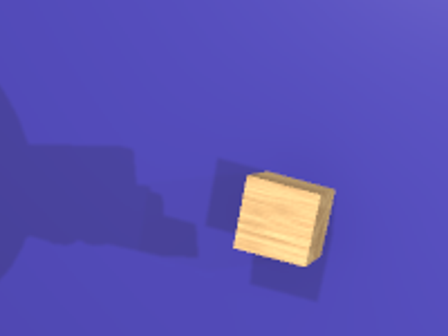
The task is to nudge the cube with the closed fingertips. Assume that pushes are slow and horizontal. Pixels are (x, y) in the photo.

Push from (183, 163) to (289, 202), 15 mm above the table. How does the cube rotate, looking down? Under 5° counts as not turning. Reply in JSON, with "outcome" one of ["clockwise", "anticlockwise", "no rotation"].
{"outcome": "clockwise"}
